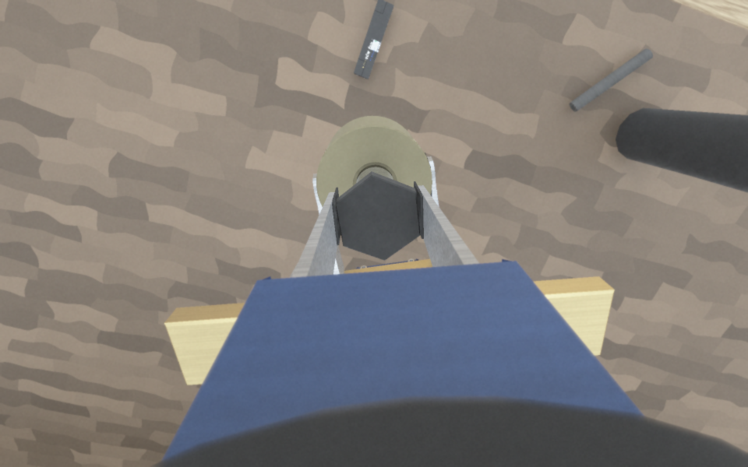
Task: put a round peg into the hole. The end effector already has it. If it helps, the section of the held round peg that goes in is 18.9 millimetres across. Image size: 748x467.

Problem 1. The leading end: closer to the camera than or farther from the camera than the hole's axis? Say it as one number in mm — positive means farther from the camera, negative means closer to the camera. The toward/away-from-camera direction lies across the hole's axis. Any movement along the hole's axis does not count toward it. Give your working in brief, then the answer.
Leading end at x=375, y=185, hole at x=375, y=184
Gap along the axis ≈ 6.3 mm
Pushed straight in, it lands at x=374, y=182
Its miss has a component of 2.2 px closer to the camera
Scale that way ≈ 1.93 px/mm
Offset = 2.2 / 1.93 = 1.1 mm
=> -1.1

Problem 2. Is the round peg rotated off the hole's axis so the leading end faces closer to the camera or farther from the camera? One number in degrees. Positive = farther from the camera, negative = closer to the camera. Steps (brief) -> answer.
If it were straight, the round peg would be seen about 16° from end-on
It's seen about 16° from end-on
Its back end leans 16 - 16 = 0°
=> 0

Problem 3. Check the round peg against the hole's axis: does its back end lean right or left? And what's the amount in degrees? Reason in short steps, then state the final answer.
Leading end at x=375, y=185
30 mm back along its center line: x=377, y=205
If it were straight, that would be at x=377, y=205
The difference has a component of 0.0 px left
At about 2.43 px/mm, that's 0.0 / 2.43 = 0.0 mm
Its back end leans asin(0.0 / 30) = 0° that way
=> 0°
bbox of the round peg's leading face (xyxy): [358, 169, 391, 201]
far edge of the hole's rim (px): x=376, y=202
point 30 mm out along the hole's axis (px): x=376, y=203
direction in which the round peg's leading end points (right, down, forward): [-0.02, -0.39, 0.92]
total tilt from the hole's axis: 0°
